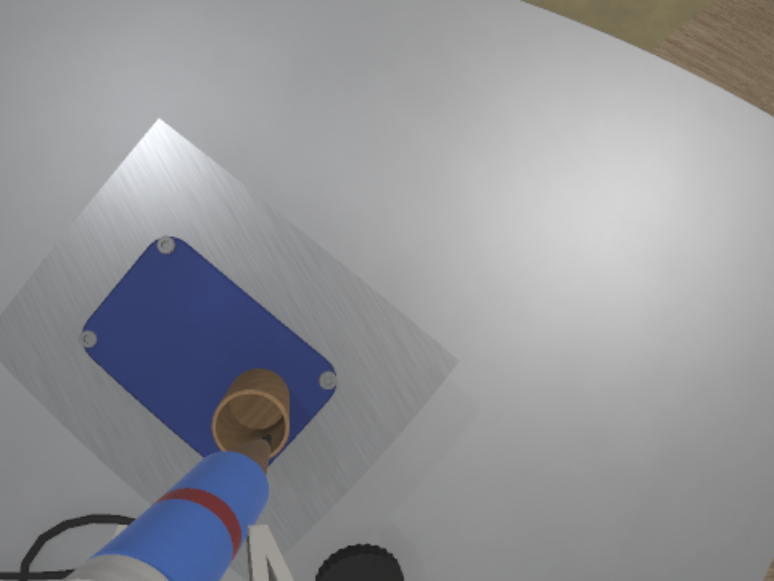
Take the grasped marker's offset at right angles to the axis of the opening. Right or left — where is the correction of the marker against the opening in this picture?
Left
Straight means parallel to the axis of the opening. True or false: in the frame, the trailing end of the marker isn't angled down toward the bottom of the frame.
False
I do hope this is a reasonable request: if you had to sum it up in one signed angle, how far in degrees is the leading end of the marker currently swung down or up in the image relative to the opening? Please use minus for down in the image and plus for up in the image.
+2°
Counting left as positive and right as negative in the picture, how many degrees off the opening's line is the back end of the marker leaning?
10°
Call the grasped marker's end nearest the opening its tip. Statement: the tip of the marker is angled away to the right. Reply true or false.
true
